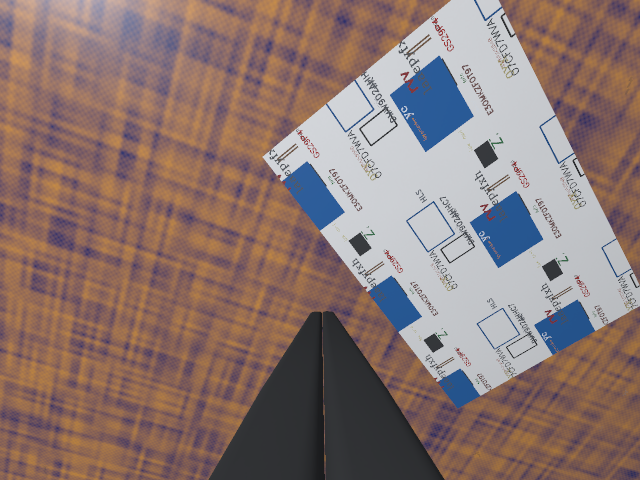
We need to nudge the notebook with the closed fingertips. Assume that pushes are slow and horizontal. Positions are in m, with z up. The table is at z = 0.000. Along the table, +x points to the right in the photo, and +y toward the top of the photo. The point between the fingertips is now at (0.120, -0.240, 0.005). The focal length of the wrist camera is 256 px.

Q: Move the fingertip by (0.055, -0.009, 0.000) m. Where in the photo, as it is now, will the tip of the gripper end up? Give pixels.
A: (436, 331)

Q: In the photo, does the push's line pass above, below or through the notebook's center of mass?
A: Below it

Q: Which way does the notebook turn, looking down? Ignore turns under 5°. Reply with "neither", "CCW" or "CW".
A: CCW
